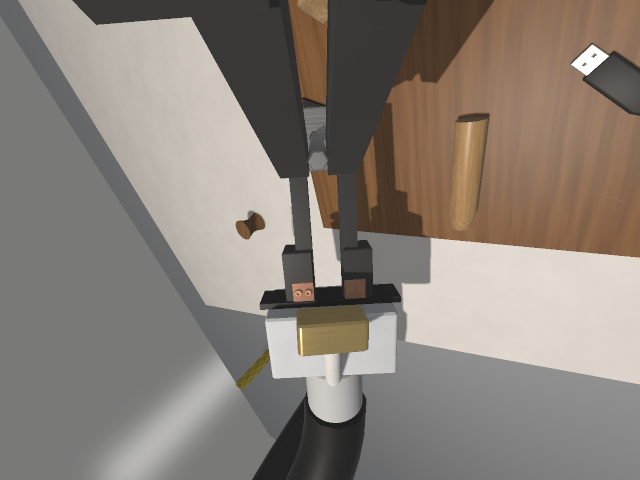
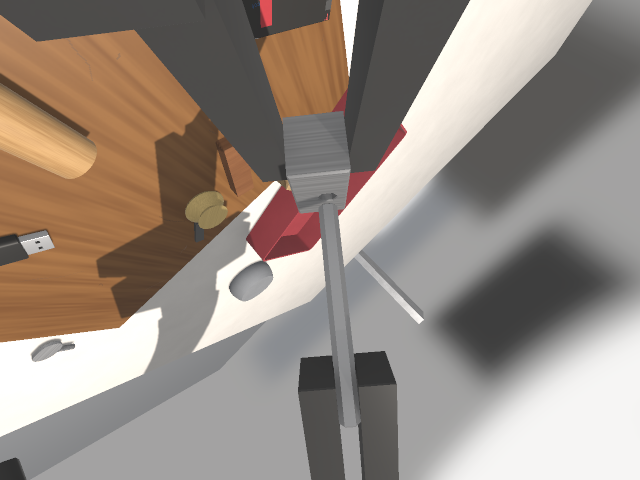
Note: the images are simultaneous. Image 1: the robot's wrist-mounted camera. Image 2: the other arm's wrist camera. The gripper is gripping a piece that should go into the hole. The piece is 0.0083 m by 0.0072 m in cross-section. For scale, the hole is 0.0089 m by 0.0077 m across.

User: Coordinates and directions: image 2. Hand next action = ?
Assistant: It's lined up and straight, so slide it straight in.
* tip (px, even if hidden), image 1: (316, 138)
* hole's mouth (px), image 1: (316, 137)
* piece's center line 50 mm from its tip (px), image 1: (317, 148)
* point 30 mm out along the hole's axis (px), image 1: (316, 142)
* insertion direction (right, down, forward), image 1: [0.00, -0.44, 0.90]
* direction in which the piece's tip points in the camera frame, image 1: [0.00, -0.44, 0.90]
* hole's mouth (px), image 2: (327, 197)
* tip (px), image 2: (327, 205)
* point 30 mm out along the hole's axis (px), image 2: (334, 265)
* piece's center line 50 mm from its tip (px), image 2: (340, 325)
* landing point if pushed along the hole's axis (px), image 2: (326, 197)
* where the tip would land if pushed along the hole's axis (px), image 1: (316, 137)
